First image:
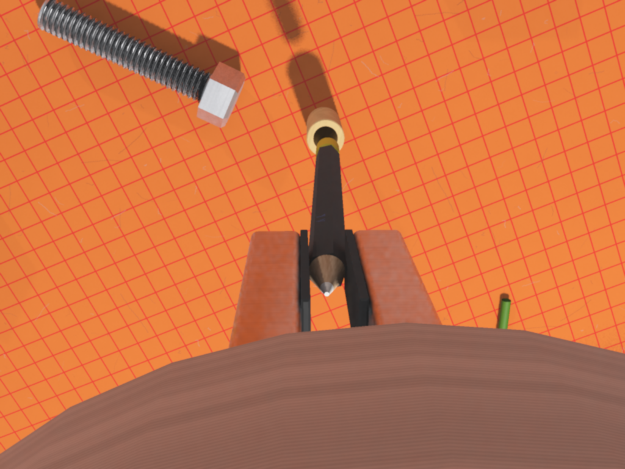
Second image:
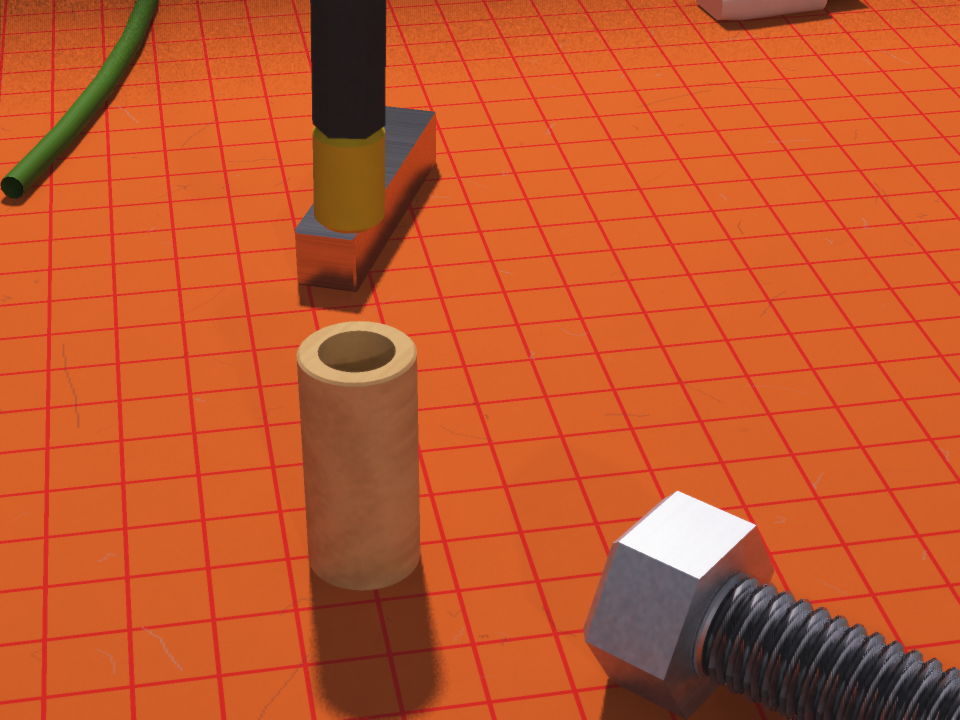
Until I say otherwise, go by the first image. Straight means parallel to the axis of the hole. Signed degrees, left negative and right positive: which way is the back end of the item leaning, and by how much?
-2°
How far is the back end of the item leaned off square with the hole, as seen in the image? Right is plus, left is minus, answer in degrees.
-2°
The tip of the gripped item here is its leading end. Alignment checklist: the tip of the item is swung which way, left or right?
right
